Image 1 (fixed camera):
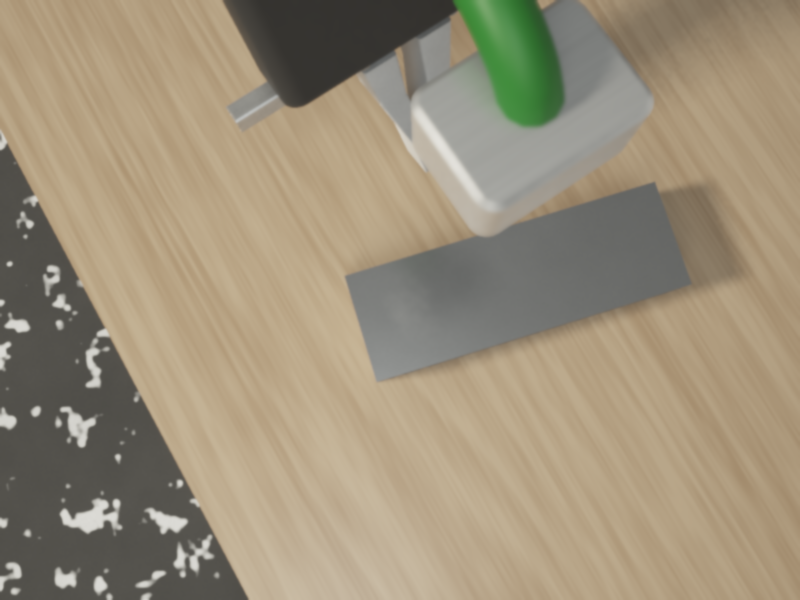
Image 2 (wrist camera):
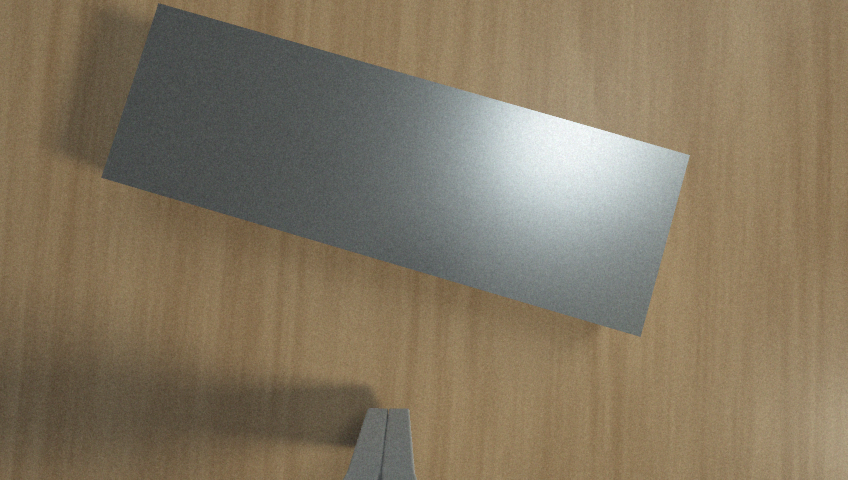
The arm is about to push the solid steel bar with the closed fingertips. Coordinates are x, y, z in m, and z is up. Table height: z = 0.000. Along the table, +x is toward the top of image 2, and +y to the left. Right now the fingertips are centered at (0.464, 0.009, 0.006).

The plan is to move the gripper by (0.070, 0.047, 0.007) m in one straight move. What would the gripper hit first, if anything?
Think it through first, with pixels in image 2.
Path of the gripper's tip: (388, 432) to (202, 156)
Height above the table: 0.006 m to 0.013 m
After 0.054 m, a finger hits the solid steel bar at (289, 232).
Answer: The solid steel bar
